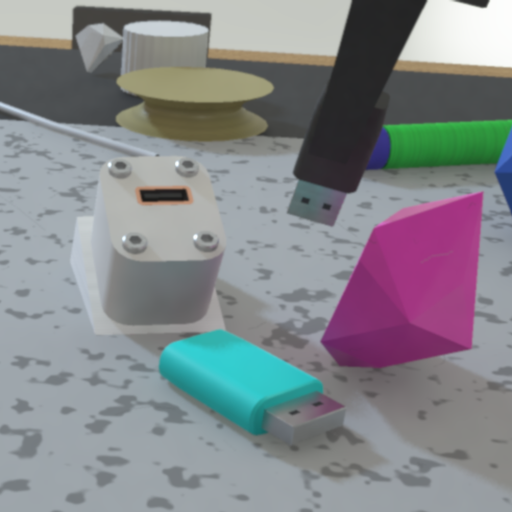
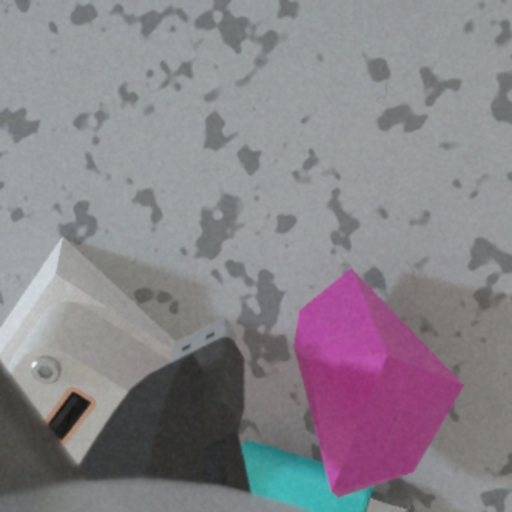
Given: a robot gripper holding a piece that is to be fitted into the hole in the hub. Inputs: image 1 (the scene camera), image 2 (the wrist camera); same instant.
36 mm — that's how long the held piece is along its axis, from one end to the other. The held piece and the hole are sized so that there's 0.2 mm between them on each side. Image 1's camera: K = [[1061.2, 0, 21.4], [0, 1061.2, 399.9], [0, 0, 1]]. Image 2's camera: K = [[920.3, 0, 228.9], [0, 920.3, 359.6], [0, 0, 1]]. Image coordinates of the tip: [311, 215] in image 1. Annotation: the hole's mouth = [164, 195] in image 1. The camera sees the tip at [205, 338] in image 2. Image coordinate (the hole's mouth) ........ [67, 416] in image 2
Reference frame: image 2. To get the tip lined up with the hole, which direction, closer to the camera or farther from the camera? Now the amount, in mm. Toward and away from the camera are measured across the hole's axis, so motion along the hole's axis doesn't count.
Farther, 28 mm
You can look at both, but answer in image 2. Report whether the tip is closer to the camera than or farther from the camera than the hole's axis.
Closer
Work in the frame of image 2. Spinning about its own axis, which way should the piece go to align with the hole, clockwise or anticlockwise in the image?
It should go anticlockwise.
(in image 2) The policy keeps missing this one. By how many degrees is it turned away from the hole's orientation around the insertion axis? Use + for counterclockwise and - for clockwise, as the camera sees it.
-25°
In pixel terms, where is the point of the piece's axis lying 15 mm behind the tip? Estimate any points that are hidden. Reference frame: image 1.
[329, 168]
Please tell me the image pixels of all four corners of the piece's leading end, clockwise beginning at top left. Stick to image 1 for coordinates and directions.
[289, 202], [336, 216], [333, 228], [285, 214]
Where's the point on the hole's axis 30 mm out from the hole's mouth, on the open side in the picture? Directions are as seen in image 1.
[183, 97]
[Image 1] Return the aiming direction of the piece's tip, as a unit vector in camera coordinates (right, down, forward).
[-0.07, 0.60, 0.79]
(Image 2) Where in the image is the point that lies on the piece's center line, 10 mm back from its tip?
[203, 360]
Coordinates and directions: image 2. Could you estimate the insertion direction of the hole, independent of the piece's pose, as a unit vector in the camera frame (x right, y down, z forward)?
[0.03, -0.46, 0.88]
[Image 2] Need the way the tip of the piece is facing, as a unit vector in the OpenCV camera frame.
[0.02, -0.45, 0.89]
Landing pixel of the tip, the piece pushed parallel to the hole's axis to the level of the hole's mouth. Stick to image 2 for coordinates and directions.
[205, 330]
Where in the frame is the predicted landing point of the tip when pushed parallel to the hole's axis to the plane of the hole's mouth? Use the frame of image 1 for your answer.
[307, 225]
